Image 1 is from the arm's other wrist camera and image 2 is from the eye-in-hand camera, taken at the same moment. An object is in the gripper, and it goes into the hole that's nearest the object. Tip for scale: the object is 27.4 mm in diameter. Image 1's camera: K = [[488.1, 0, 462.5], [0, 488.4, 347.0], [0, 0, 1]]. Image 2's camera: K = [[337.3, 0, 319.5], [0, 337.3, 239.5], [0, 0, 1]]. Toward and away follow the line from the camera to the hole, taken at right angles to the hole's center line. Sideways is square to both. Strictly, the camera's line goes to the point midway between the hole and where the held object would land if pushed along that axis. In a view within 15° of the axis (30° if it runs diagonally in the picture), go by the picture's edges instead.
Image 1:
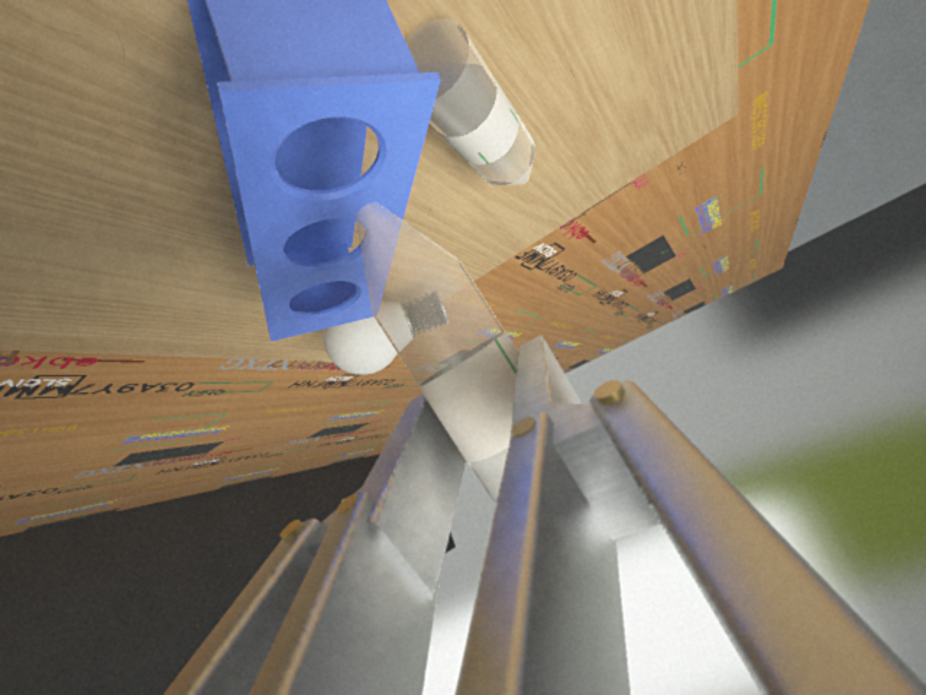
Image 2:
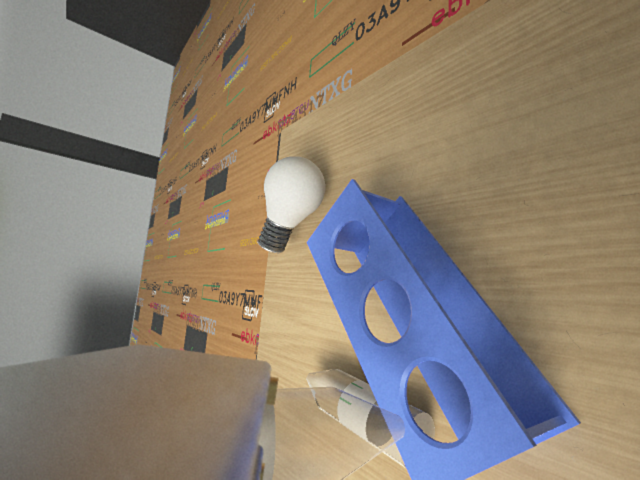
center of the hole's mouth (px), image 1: (330, 162)
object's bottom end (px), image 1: (366, 209)
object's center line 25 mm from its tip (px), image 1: (417, 289)
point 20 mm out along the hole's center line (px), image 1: (352, 221)
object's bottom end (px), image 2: (399, 426)
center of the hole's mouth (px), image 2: (432, 400)
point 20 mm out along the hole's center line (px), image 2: (399, 407)
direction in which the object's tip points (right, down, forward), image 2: [0.95, 0.09, 0.29]
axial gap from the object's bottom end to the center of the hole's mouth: 20.5 mm
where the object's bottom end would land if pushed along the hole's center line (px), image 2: (433, 417)
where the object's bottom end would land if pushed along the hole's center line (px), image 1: (343, 148)
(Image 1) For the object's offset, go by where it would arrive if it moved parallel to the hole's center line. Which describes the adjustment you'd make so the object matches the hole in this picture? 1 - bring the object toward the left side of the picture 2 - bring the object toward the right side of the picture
1
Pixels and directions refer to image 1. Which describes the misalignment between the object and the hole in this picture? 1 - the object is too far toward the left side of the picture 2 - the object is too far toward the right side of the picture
2
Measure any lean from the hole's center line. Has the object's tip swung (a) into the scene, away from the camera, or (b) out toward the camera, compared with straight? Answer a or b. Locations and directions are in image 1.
b
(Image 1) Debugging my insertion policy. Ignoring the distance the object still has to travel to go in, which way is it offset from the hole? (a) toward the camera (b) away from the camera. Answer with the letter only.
a
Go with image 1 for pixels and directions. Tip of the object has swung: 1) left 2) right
1
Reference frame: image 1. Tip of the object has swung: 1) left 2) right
1
